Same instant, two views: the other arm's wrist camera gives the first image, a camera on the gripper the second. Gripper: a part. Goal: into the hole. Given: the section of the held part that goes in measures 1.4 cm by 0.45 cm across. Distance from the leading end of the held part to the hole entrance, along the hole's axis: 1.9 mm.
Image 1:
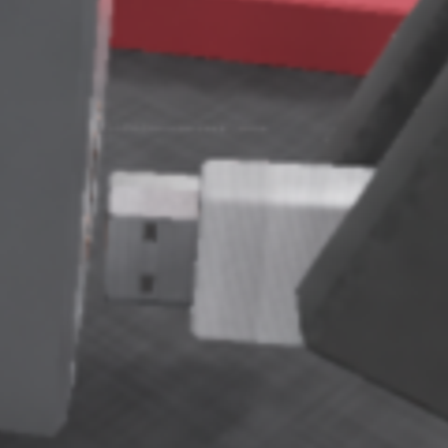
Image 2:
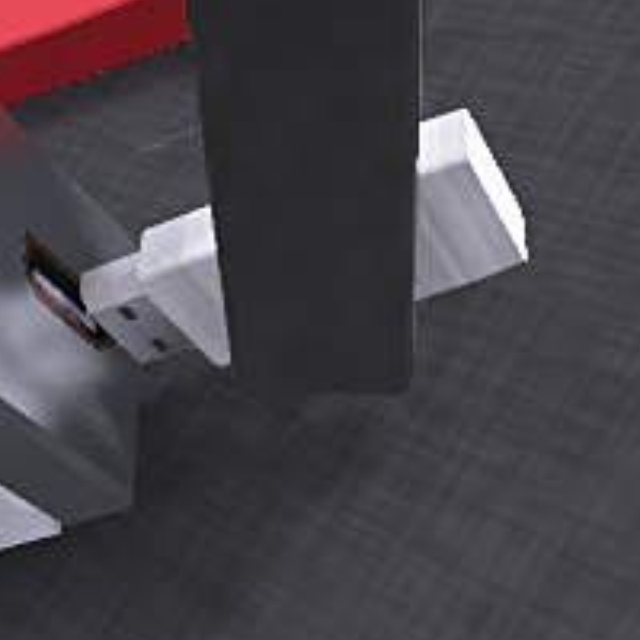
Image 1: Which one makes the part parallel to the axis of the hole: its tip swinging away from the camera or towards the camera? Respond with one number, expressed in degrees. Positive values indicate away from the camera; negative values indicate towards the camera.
-1
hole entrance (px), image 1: (91, 190)
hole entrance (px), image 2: (70, 299)
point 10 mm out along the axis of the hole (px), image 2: (145, 273)
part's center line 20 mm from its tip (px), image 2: (263, 271)
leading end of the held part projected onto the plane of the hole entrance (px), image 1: (87, 241)
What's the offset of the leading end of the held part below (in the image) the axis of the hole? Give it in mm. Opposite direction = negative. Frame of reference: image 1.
+5.1
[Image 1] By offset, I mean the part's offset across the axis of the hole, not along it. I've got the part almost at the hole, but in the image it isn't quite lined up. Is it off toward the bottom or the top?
bottom
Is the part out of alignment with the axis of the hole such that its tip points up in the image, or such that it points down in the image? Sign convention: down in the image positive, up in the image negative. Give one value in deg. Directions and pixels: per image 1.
+2
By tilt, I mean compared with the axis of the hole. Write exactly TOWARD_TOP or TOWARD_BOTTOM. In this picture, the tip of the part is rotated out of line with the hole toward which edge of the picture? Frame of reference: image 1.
TOWARD_BOTTOM
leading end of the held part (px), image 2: (116, 325)
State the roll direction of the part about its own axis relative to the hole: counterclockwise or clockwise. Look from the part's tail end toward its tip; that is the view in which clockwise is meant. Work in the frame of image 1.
clockwise
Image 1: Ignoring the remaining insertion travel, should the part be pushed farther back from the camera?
No.
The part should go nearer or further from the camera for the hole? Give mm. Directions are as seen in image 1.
Nearer, 3.3 mm.
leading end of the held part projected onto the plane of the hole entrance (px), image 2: (102, 329)
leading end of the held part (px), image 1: (106, 242)
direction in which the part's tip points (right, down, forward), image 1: [-0.98, -0.07, 0.19]
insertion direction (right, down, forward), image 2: [-0.92, 0.23, 0.33]
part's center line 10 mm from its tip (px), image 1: (207, 249)
